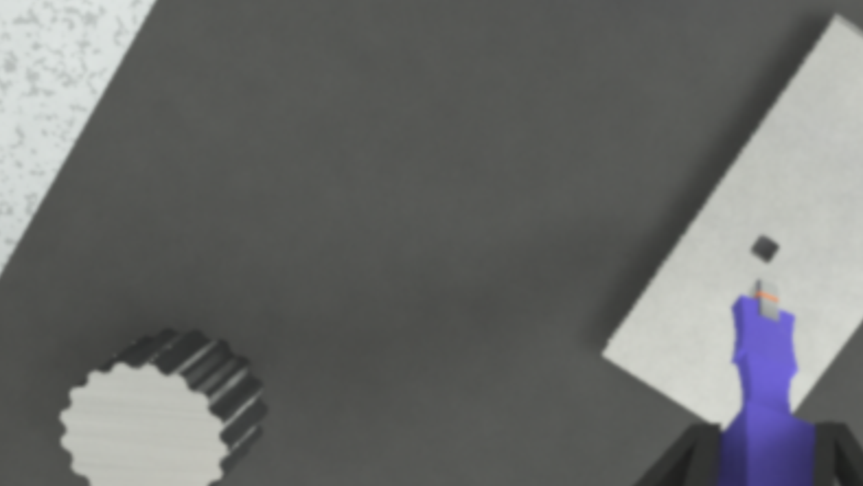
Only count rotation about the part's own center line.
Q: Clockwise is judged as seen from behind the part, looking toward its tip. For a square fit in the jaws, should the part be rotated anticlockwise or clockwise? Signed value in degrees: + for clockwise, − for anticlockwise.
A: -32
